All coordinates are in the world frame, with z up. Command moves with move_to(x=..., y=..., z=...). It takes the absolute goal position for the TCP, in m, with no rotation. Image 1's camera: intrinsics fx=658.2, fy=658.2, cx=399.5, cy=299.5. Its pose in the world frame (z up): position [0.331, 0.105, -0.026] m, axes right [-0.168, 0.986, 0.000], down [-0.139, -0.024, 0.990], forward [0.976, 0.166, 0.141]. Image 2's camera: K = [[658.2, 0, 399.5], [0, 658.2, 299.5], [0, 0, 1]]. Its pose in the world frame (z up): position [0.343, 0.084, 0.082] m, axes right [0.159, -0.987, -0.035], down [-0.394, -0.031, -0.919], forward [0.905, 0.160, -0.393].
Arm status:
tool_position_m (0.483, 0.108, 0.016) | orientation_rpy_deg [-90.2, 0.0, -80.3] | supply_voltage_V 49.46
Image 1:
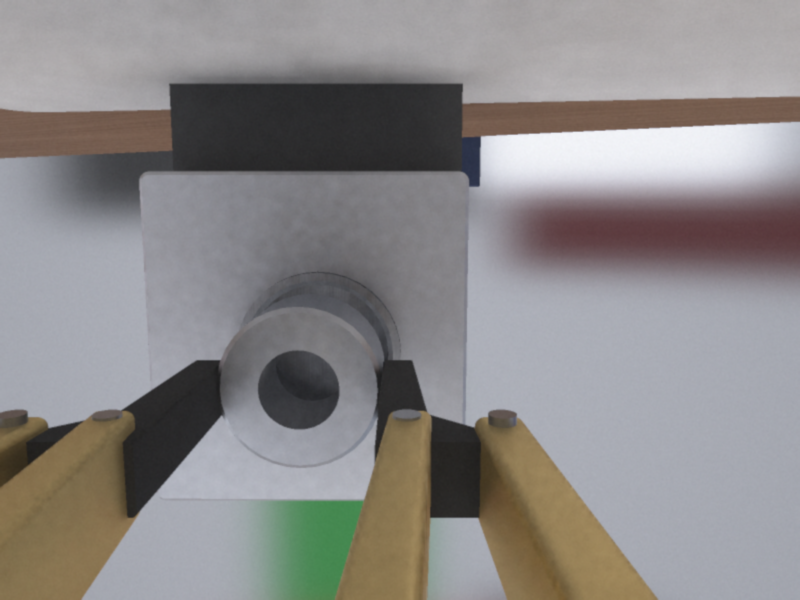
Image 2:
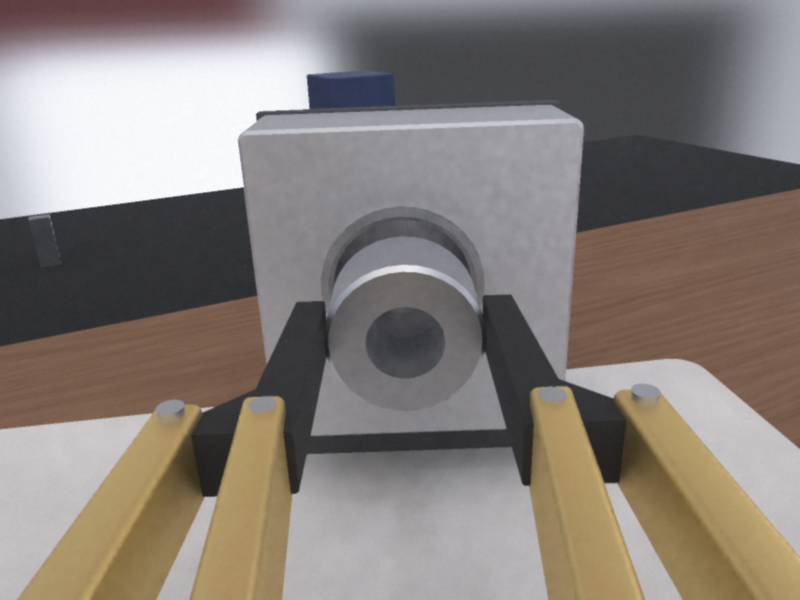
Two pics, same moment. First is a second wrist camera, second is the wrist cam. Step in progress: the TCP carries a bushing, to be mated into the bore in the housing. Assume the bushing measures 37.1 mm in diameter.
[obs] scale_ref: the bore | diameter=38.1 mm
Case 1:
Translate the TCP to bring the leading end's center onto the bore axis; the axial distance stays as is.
move_to(x=0.483, y=0.108, z=0.016)
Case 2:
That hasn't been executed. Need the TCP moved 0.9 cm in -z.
move_to(x=0.483, y=0.108, z=0.007)
